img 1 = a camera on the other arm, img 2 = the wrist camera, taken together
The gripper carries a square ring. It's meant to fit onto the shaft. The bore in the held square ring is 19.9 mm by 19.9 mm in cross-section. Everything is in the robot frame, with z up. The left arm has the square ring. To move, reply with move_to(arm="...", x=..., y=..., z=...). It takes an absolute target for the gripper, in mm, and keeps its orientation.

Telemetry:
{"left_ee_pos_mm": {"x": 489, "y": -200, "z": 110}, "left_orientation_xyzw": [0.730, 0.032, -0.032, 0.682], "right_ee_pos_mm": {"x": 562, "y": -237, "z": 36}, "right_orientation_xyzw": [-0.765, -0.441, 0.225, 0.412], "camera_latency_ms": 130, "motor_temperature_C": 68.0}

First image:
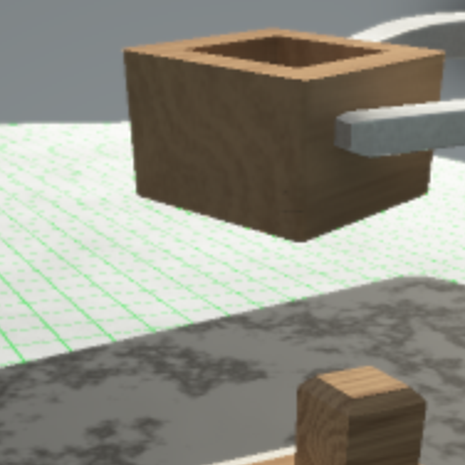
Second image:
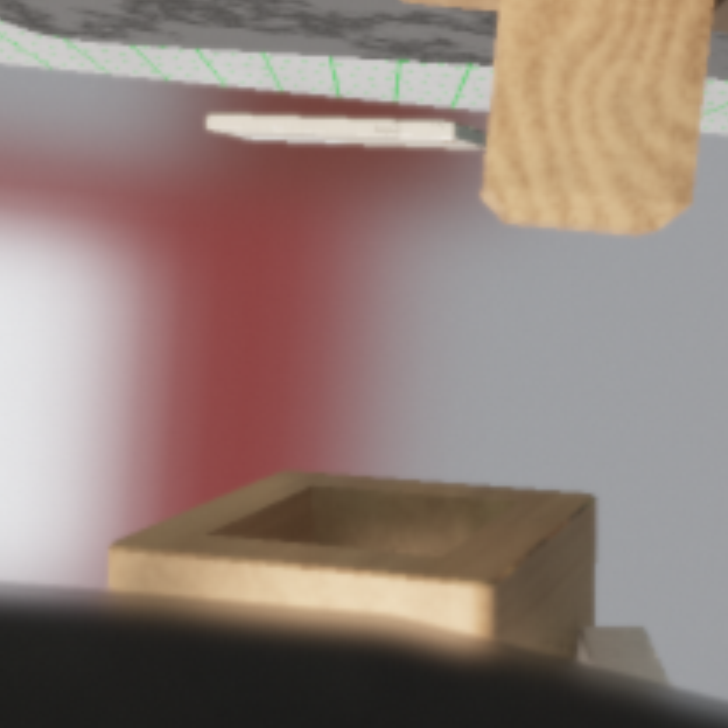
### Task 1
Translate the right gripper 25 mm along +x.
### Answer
move_to(arm="right", x=587, y=-237, z=36)
